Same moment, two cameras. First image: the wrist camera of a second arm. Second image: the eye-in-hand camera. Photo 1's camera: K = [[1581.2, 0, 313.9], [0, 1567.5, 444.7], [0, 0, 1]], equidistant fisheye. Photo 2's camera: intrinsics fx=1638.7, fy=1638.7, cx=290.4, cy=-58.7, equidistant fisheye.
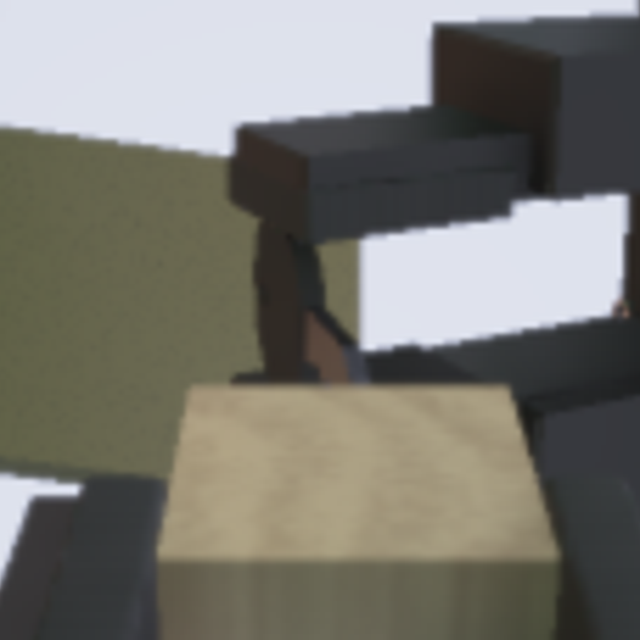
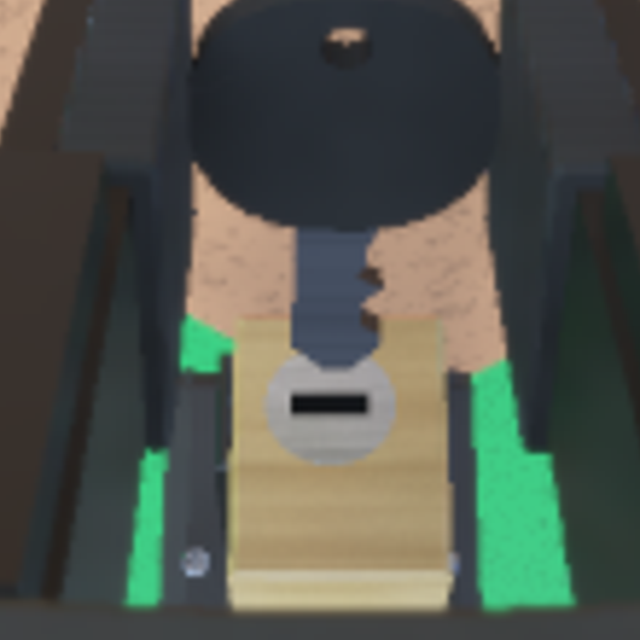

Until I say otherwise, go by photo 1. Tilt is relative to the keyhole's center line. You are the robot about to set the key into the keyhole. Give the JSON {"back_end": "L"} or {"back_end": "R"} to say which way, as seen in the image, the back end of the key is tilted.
{"back_end": "L"}

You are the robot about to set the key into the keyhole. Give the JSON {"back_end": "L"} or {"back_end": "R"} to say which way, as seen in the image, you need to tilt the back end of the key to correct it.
{"back_end": "R"}
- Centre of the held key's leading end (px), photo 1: x=359, y=388
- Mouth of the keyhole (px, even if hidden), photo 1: x=305, y=481
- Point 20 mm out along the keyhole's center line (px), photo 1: x=306, y=405
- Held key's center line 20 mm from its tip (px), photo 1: x=311, y=333
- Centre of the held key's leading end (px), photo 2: x=336, y=359
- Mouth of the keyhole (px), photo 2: x=330, y=405
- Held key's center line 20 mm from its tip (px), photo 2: x=341, y=206
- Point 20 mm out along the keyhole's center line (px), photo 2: x=333, y=327
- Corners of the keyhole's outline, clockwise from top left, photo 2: x=290, y=393, x=370, y=393, x=370, y=417, x=290, y=417
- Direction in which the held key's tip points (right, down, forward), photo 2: [0.00, 0.82, 0.58]
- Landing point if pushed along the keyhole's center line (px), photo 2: x=332, y=456
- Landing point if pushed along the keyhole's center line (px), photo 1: x=366, y=482

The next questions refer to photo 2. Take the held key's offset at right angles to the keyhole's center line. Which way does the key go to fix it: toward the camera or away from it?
Away from the camera, 6.0 mm.

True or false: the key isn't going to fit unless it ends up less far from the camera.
False
